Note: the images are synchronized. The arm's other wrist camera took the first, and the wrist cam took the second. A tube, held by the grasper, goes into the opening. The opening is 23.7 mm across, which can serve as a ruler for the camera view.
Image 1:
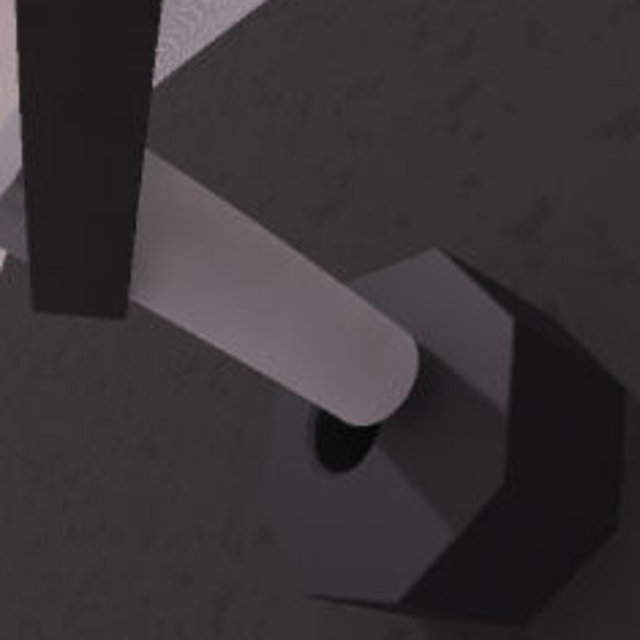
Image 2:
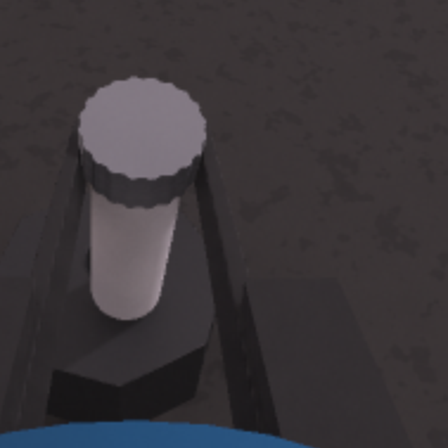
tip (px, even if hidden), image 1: (376, 377)
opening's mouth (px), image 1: (342, 420)
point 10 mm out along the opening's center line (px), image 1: (307, 407)
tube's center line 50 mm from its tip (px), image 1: (196, 260)
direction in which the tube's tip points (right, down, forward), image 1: [0.76, 0.36, 0.53]
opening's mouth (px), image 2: (120, 257)
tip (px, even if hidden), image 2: (125, 289)
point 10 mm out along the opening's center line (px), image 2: (120, 239)
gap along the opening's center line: 4.2 mm
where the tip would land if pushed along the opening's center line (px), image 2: (125, 296)
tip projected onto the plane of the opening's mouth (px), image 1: (391, 383)

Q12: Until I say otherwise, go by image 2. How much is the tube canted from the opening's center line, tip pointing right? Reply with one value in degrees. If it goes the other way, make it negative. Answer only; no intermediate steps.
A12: -2.0

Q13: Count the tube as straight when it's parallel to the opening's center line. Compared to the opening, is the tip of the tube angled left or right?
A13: Left.

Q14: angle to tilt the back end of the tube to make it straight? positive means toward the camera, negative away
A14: -9.6°

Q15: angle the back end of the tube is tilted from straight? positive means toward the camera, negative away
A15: +9.6°

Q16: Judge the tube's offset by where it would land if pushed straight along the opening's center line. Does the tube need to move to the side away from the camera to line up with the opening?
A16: Yes

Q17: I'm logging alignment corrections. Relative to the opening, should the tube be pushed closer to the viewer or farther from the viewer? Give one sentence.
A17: It should be pushed farther from the viewer.
